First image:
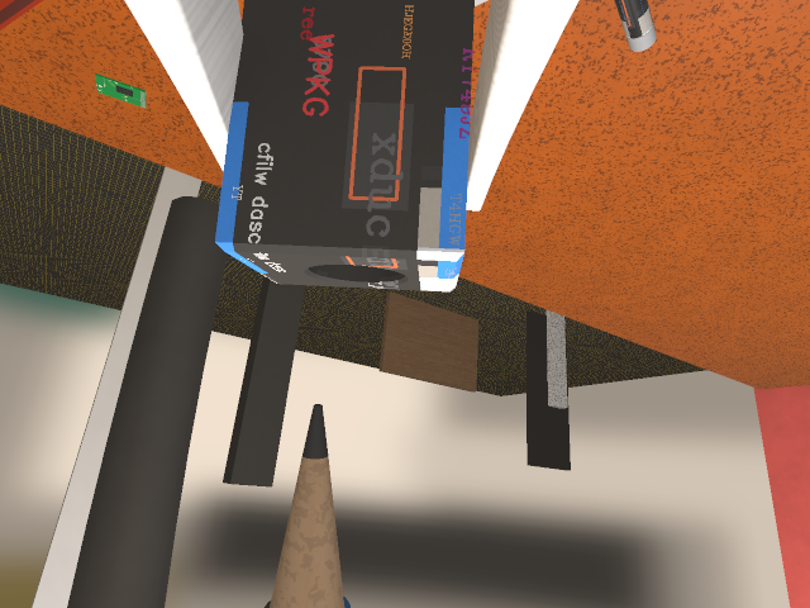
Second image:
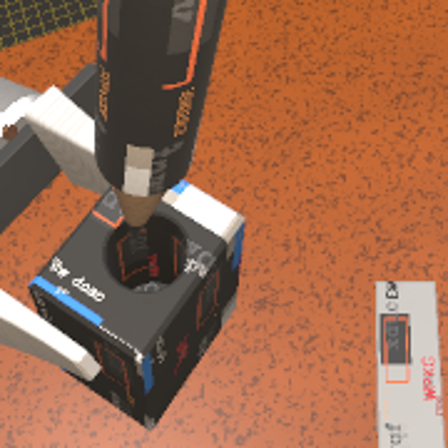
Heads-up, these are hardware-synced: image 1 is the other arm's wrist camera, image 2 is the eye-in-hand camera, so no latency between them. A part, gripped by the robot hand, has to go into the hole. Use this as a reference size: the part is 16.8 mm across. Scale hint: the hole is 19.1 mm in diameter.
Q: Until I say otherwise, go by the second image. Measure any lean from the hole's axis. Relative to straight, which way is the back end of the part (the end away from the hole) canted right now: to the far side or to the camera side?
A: Camera side
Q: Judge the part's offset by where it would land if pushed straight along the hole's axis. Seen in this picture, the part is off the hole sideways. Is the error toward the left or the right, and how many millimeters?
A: Toward the left, 2.2 mm
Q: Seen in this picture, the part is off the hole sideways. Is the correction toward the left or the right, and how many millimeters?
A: Toward the right, 2.2 mm
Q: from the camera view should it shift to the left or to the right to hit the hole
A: to the right
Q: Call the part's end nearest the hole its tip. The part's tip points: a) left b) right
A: a
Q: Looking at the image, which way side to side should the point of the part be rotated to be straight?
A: Right
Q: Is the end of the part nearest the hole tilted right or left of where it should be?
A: left
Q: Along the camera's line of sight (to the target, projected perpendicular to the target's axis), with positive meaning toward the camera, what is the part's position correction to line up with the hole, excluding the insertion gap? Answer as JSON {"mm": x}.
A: {"mm": -6.4}
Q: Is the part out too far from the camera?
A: No
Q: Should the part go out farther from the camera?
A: Yes
